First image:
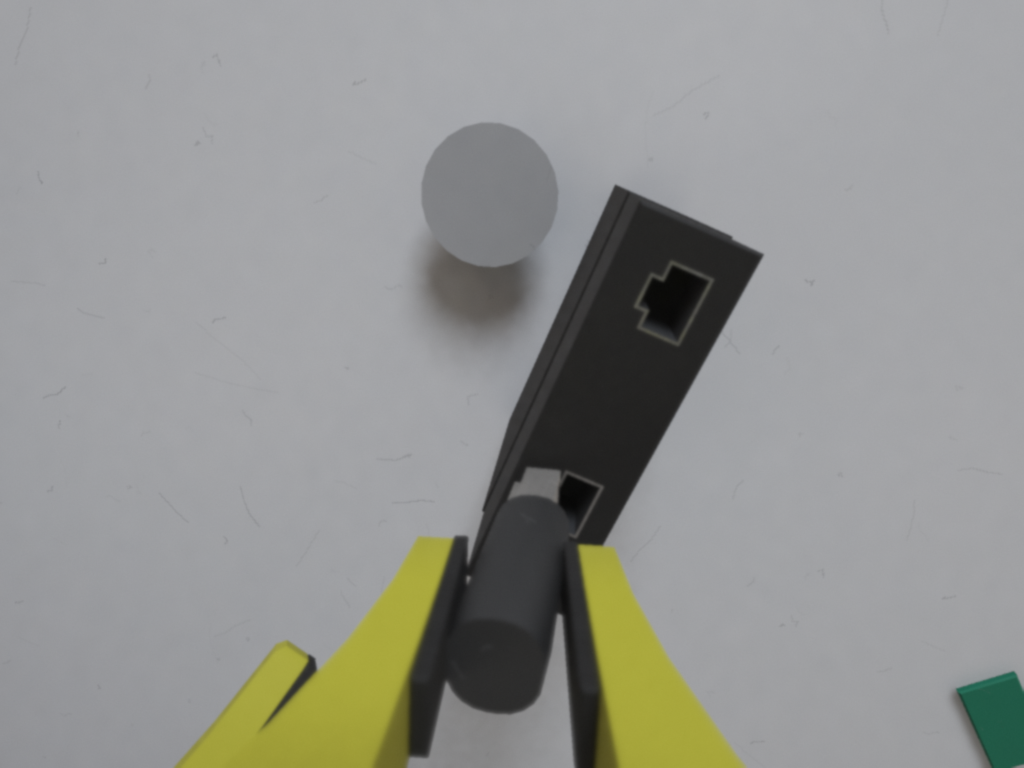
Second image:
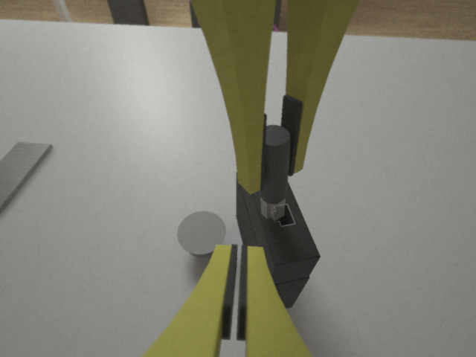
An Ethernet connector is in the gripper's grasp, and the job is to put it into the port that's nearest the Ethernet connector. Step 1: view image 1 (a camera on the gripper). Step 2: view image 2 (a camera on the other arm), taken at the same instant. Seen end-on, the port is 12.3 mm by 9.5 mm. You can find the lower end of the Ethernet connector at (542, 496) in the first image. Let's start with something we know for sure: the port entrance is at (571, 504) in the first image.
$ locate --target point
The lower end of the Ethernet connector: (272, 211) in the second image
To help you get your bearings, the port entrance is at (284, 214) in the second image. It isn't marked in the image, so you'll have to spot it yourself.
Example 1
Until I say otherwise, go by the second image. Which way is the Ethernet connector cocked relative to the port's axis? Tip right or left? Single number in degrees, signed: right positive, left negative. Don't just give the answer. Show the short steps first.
Tip at (272, 211)
50 mm back along its center line: (273, 137)
If it were straight, that would be at (286, 141)
The difference has a component of 13.8 px left
At about 2.55 px/mm, that's 13.8 / 2.55 = 5.4 mm
Its rear end leans asin(5.4 / 50) = 6° that way, so its tip points right
Final answer: 6
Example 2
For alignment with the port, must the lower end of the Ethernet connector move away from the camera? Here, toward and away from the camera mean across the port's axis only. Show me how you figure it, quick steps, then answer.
The second image: tip at (272, 211), port at (284, 214)
The first image: tip at (542, 496), port at (571, 504)
Let g be the gap along the axis, d the offset away from the second image's camera, and s the offset to the right in the second image
s ≈ -6.5 mm
In the second image it looks 0.1 mm out along the axis: 0.55 g + 0.83 d + 0.03 s = 0.1
In the first image it looks -1.4 mm out along the axis: 0.49 g - 0.55 d + 0.67 s = -1.4
Solving: g = 3.7 mm, d = -2.1 mm
Final answer: Yes
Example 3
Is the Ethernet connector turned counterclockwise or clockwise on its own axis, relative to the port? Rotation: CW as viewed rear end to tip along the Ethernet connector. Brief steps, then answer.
Across its tip, its midline runs from (265, 215) to (278, 207)
Matched to the port, that would run from (264, 213) to (280, 209)
So it's rolled about 21° counterclockwise
Final answer: Counterclockwise
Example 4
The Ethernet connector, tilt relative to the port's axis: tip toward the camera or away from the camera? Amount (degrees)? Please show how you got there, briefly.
If it were straight, the Ethernet connector would be seen about 34° from end-on
It's seen about 36° from end-on
Its rear end leans 36 - 34 = 2° away from the camera, so its tip points toward the camera
Final answer: Toward, 2°
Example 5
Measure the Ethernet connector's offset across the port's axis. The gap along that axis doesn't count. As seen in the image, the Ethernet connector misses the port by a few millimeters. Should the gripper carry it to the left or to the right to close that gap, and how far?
To the right, 6.5 mm
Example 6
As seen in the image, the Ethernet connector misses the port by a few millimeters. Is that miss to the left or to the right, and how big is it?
To the left, 6.5 mm
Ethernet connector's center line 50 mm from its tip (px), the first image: (495, 659)
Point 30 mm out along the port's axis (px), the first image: (567, 599)
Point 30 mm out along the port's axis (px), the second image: (293, 180)
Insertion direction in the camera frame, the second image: [-0.01, 0.64, 0.77]
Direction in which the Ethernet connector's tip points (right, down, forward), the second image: [0.09, 0.68, 0.73]
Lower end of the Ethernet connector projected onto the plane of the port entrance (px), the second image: (271, 215)
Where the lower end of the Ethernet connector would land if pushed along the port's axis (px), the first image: (543, 487)
